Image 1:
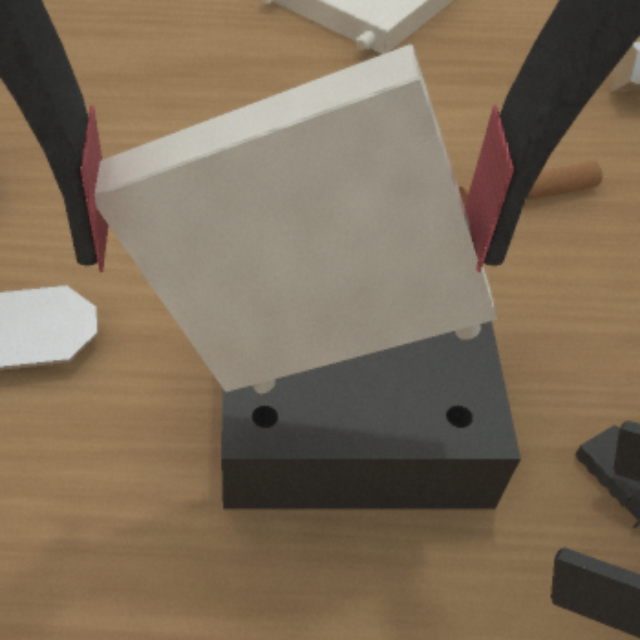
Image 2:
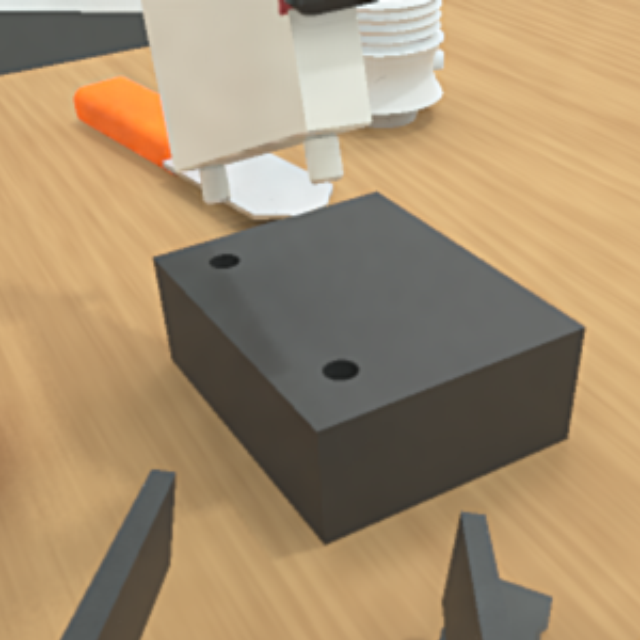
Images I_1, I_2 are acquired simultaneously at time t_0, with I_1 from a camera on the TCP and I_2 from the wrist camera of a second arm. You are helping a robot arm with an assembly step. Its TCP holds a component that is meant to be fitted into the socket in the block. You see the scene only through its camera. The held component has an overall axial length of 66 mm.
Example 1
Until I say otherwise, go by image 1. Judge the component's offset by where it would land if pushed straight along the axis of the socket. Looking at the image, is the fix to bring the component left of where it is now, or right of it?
The fix is to bring it right.
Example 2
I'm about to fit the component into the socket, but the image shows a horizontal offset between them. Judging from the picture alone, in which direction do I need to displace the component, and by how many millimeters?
Right, 2 mm.
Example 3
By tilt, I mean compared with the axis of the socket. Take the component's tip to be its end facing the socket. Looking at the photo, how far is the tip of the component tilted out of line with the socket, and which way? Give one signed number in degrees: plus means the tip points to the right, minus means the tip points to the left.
25°
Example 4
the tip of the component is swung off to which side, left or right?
right
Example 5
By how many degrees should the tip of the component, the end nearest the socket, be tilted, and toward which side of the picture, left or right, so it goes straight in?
25° to the left
